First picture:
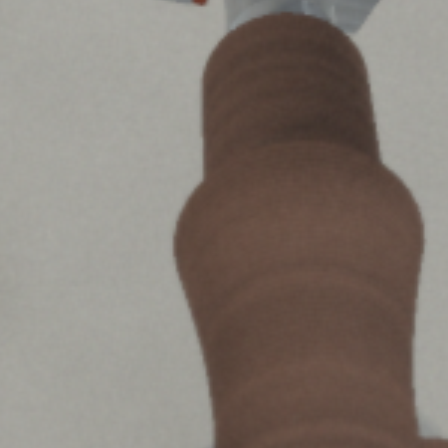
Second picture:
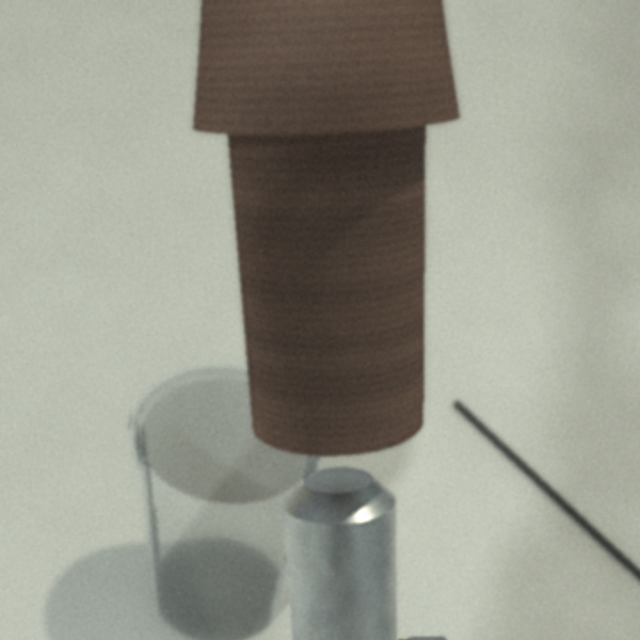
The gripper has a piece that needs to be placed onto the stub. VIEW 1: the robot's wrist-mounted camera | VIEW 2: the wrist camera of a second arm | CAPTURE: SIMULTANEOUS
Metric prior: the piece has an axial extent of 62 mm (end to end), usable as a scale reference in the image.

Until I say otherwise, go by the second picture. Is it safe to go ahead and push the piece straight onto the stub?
Yes. It's lined up and straight, so slide it straight on.
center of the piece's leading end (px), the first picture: [285, 86]
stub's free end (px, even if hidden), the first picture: [283, 58]
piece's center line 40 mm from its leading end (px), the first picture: [315, 423]
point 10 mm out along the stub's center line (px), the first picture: [290, 126]
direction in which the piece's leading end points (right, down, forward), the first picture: [-0.05, -0.70, 0.71]
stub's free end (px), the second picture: [338, 479]
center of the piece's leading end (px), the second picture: [338, 426]
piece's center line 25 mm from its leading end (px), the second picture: [323, 61]
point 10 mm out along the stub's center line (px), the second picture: [332, 356]
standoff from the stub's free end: 4.5 mm
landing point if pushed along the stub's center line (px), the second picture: [340, 480]
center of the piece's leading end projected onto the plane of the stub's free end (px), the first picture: [282, 56]
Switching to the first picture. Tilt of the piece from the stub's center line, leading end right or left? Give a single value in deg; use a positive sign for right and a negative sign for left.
0.1
